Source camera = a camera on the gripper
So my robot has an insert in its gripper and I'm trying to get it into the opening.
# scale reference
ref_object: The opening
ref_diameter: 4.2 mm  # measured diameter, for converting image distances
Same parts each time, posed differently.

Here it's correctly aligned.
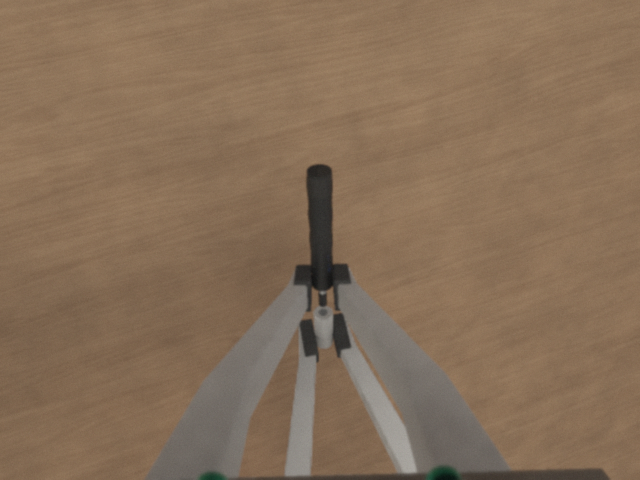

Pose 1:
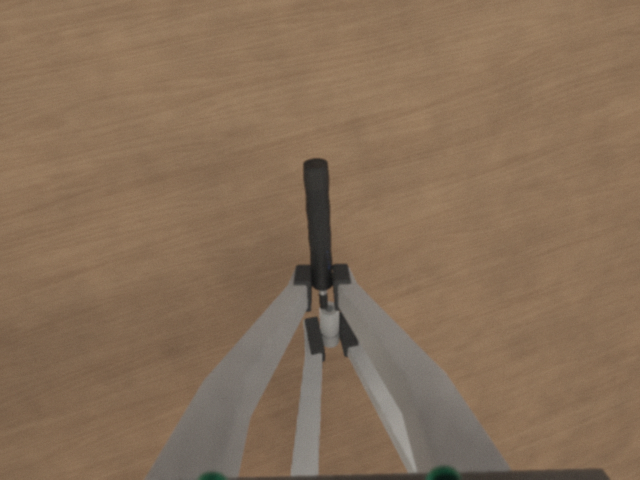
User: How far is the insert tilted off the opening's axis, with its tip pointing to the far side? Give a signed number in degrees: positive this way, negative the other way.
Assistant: -3
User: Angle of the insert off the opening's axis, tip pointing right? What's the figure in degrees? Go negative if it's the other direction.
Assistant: 1
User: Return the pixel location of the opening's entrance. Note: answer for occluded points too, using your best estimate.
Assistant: (329,308)
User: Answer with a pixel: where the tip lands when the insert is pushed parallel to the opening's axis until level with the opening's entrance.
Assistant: (323,308)

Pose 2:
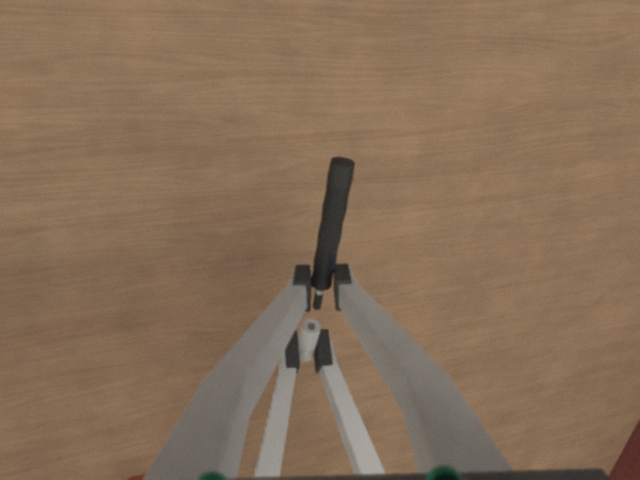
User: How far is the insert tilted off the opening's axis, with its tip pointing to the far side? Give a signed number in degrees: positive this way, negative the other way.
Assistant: -7
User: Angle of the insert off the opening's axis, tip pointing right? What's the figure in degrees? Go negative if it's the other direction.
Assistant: 4
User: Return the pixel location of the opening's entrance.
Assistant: (311,326)
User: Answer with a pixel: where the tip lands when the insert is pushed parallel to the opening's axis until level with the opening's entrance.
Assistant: (312,323)

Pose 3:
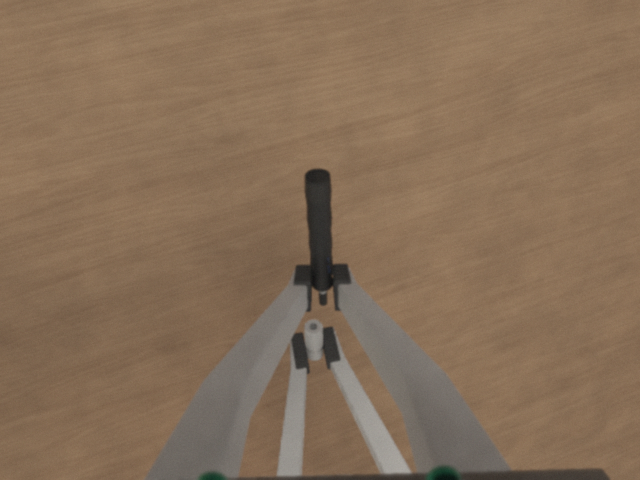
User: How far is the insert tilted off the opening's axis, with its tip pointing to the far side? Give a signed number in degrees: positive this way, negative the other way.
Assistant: 3
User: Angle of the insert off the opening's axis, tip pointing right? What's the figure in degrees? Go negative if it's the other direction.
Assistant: 1
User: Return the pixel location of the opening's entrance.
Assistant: (313,326)
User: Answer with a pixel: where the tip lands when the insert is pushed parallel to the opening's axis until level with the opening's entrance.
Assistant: (323,326)

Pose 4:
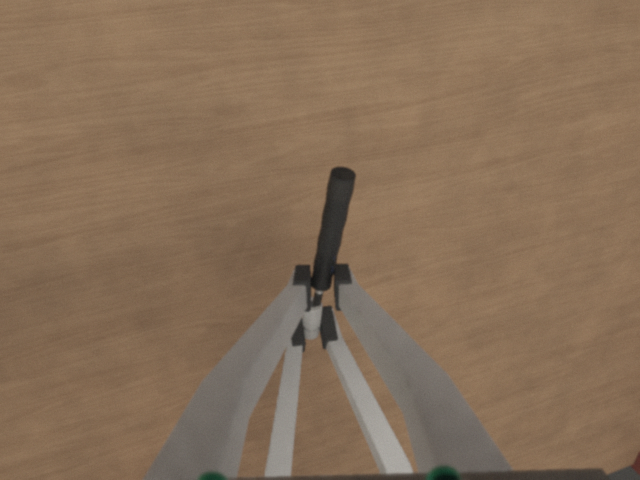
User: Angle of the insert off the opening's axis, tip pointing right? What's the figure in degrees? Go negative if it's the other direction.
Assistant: -4
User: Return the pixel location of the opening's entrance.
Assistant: (313,303)
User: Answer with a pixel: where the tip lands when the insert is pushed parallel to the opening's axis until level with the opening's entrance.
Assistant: (315,311)

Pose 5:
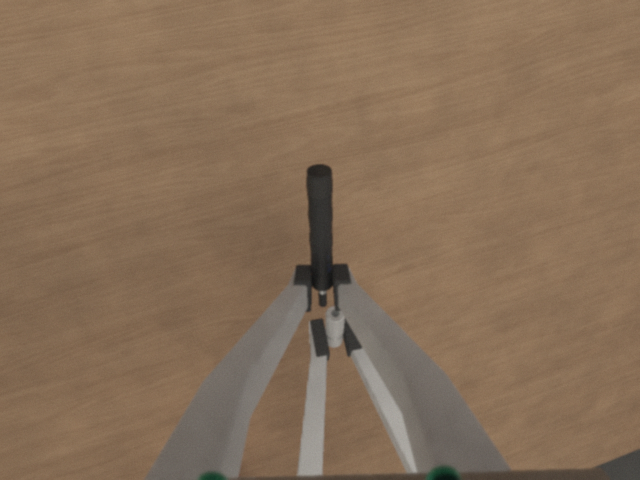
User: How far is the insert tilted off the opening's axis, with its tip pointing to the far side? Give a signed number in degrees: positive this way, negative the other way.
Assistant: -4
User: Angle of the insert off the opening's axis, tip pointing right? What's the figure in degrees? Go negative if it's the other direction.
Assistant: 2
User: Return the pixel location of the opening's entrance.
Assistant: (335,313)
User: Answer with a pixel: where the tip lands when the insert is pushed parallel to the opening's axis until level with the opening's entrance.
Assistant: (322,311)

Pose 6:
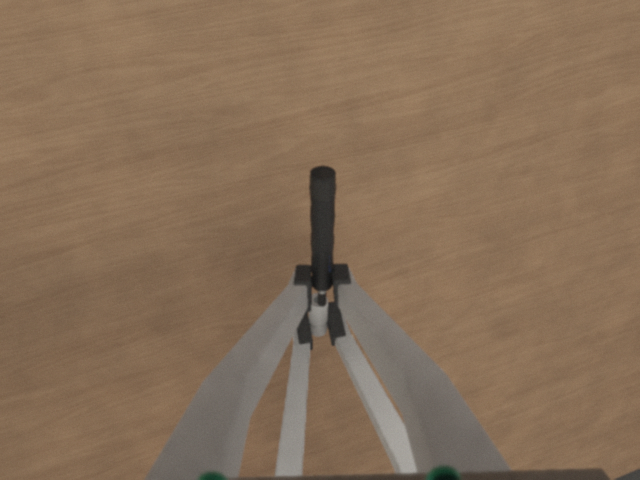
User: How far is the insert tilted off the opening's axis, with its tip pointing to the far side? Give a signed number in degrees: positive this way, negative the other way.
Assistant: 0
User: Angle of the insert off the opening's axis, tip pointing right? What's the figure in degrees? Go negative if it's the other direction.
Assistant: 0
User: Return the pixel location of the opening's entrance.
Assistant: (318,299)
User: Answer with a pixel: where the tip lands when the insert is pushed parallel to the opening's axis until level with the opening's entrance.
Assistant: (322,303)

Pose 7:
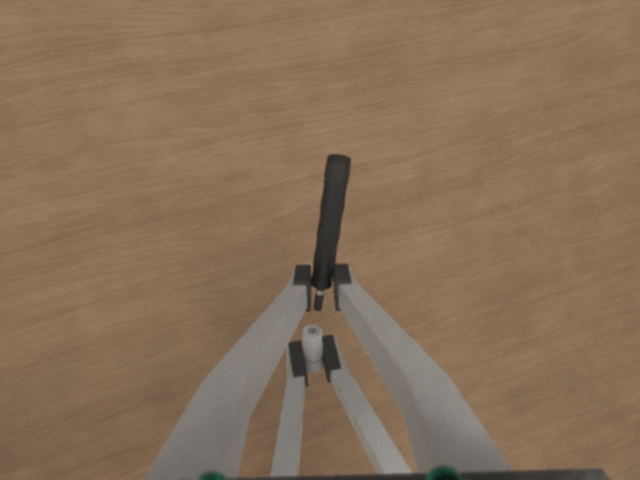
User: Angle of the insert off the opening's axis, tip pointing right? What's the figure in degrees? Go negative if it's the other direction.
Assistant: -8
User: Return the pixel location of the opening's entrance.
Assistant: (312,330)
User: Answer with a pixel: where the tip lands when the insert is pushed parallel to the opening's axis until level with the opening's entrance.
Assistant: (318,328)
